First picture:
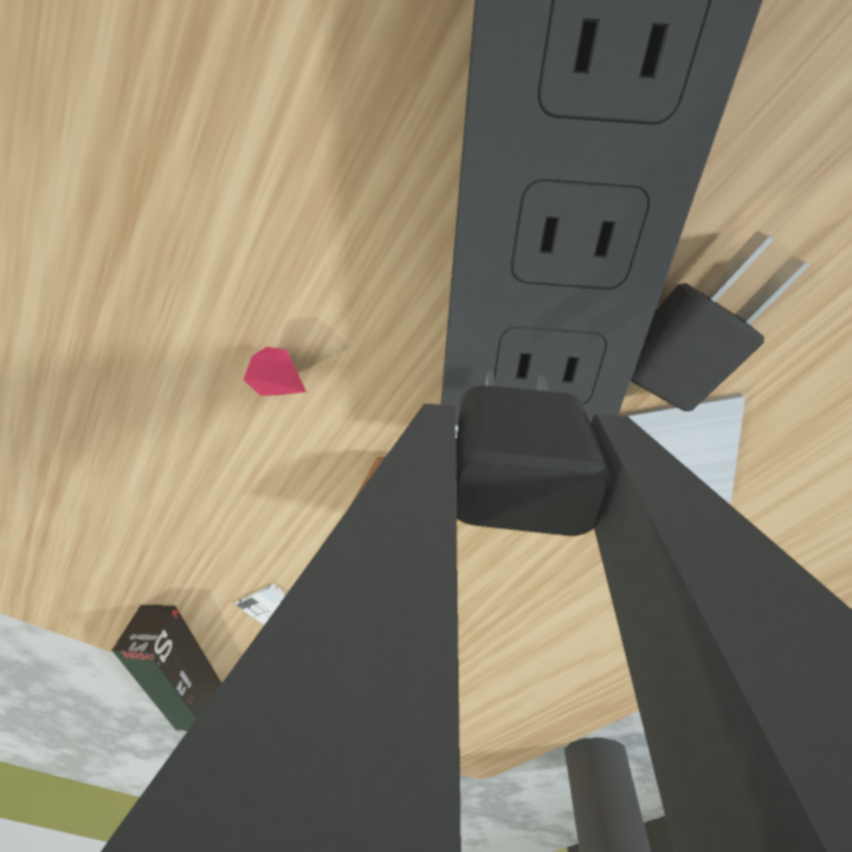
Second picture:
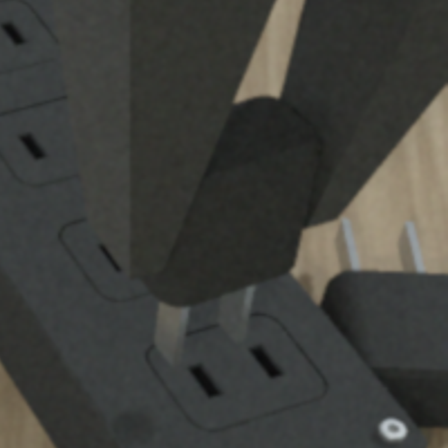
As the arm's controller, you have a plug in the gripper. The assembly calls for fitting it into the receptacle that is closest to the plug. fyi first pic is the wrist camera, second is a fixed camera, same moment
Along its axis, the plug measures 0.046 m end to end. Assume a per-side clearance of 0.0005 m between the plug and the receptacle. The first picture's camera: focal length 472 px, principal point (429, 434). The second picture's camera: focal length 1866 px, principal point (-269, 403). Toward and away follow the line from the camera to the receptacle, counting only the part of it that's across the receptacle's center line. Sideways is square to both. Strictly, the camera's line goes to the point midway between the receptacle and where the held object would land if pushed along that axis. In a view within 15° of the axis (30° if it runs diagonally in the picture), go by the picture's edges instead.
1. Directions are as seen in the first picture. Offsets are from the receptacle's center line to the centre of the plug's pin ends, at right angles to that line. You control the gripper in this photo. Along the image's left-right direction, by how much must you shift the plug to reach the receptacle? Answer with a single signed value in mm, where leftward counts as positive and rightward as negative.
-9.1 mm
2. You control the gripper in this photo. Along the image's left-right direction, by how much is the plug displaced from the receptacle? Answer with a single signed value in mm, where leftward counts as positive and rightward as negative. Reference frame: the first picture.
+9.1 mm
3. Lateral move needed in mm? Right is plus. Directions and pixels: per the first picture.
9.1 mm
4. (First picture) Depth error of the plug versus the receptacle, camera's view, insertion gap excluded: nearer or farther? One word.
nearer
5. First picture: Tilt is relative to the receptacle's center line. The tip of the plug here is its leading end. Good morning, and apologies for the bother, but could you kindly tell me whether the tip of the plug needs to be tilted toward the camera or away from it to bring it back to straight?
Toward
